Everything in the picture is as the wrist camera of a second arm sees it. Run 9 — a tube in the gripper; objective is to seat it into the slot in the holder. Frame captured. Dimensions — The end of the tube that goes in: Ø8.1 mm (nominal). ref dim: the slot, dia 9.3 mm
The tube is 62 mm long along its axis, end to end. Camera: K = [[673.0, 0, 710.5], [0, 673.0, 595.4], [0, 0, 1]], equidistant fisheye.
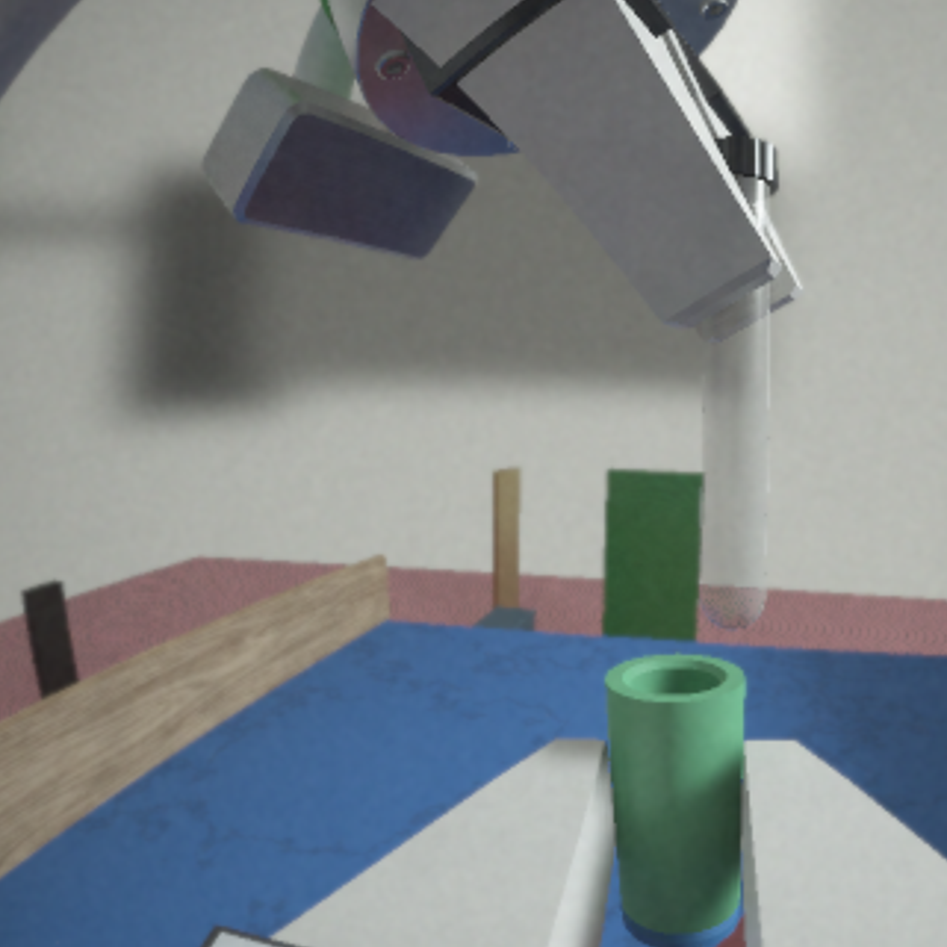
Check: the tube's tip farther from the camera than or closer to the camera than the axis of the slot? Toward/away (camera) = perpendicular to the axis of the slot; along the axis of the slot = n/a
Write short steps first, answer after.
Tip at (732, 628), slot at (674, 675)
Gap along the axis ≈ 0.2 mm
Pushed straight in, it lands at (732, 629)
Its miss has a component of 45.7 px farther from the camera
Scale that way ≈ 2.69 px/mm
Offset = 45.7 / 2.69 = 17.0 mm
Final answer: Farther
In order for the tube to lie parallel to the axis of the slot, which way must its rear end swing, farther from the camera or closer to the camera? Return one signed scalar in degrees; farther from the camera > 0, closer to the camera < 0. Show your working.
If it were straight, the tube would be seen about 74° from end-on
It's seen about 76° from end-on
Its rear end leans 76 - 74 = 2° farther from the camera, so its tip points closer to the camera
Final answer: -2
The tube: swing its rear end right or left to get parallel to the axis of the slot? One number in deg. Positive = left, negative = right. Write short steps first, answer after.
Tip at (732, 628)
50 mm back along its center line: (737, 234)
If it were straight, that would be at (732, 228)
The difference has a component of 6.0 px right
At about 8.13 px/mm, that's 6.0 / 8.13 = 0.7 mm
Its rear end leans asin(0.7 / 50) = 1° that way, so its tip points left
Final answer: 1
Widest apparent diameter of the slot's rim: 90 px
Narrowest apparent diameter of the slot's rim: 31 px
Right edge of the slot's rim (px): (719, 675)
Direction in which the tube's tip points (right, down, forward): [-0.01, 0.98, 0.19]
